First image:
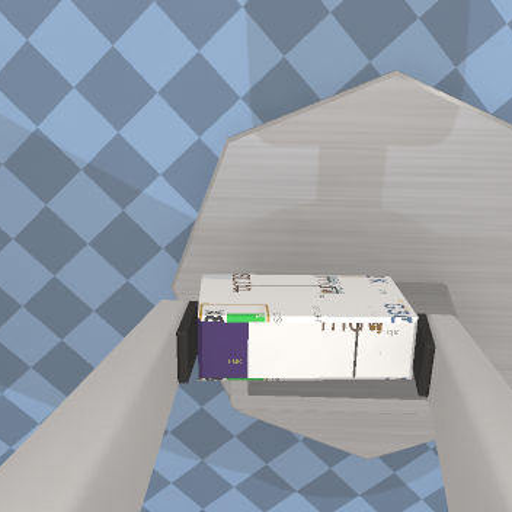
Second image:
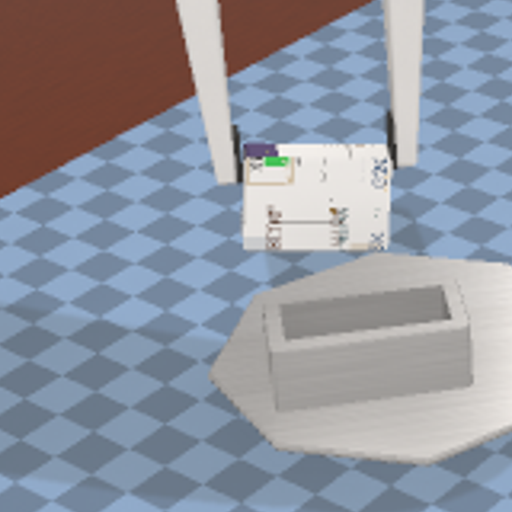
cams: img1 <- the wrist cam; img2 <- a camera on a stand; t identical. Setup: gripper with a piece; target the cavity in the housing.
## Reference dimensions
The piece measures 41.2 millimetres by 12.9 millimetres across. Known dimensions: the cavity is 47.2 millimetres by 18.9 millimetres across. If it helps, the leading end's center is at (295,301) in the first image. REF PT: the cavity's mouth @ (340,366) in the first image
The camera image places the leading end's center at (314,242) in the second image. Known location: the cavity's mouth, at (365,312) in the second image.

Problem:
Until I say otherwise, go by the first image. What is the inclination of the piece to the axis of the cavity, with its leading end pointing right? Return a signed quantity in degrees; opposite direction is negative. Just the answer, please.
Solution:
-7
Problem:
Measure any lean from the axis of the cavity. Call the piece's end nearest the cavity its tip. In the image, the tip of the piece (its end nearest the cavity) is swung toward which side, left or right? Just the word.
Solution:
left
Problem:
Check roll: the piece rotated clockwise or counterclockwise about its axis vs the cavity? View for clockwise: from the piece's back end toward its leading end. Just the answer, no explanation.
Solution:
clockwise
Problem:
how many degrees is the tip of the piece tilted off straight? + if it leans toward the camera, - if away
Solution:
-7°
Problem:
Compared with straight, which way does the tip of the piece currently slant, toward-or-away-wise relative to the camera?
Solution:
Away from the camera
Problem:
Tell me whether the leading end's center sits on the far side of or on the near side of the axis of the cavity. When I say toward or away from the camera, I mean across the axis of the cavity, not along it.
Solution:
near side
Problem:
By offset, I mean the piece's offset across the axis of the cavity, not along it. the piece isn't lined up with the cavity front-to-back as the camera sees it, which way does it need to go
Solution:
back, away from the camera
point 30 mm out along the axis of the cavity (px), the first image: (343,437)
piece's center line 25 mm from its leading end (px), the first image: (306,343)
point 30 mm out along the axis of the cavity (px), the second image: (358,221)
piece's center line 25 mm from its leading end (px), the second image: (317,162)
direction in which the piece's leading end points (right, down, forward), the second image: [-0.08, 0.93, 0.37]
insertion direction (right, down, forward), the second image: [0.01, 0.86, 0.50]
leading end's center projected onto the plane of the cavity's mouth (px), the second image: (317,275)
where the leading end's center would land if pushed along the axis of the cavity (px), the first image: (297,281)
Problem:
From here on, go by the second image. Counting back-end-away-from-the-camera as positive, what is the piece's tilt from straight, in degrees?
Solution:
8 degrees
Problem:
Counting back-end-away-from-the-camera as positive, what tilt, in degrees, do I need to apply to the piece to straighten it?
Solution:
-8 degrees
